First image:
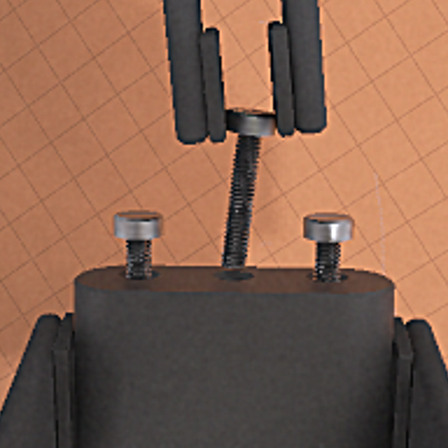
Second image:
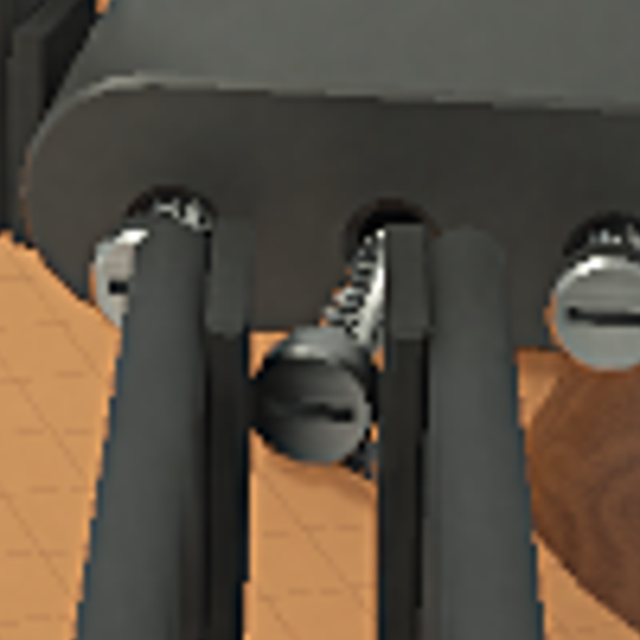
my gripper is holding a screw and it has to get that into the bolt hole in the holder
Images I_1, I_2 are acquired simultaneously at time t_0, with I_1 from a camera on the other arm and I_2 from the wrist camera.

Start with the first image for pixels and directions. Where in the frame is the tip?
(233, 266)
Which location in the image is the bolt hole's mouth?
(232, 275)
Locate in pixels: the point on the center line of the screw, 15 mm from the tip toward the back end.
(245, 168)
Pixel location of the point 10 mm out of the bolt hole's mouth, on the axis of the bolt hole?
(233, 210)
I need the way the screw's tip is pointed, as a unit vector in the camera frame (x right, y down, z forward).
[-0.12, 0.97, 0.23]
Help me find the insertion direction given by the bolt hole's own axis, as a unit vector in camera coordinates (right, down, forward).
[-0.01, 0.97, 0.23]
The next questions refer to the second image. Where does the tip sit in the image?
(389, 257)
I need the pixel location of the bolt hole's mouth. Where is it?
(392, 246)
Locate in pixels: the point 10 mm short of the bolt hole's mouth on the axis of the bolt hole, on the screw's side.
(377, 308)
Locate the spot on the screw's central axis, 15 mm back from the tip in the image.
(340, 351)
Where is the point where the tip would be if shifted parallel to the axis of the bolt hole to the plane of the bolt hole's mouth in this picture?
(391, 249)
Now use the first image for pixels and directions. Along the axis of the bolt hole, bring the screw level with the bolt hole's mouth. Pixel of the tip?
(233, 275)
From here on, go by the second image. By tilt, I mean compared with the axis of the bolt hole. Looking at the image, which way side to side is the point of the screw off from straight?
Right
